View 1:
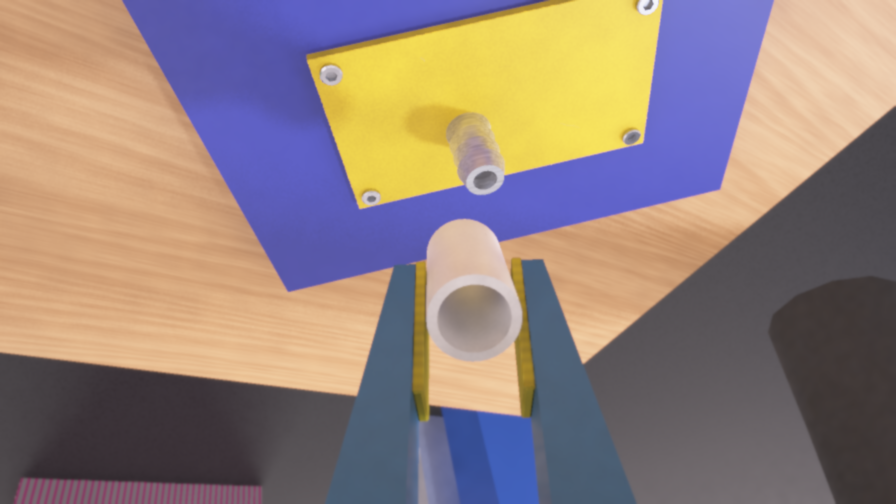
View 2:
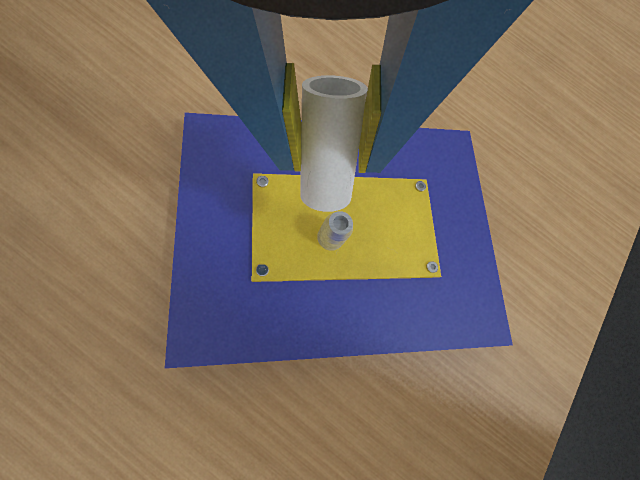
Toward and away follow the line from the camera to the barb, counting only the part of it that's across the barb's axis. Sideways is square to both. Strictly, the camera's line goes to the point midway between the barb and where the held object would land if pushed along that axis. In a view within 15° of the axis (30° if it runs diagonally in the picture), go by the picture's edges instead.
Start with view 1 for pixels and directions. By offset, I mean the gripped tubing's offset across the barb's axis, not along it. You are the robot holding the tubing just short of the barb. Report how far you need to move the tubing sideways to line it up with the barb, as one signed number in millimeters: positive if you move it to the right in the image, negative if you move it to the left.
+12.5 mm
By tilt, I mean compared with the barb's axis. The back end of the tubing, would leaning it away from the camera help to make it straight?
Yes
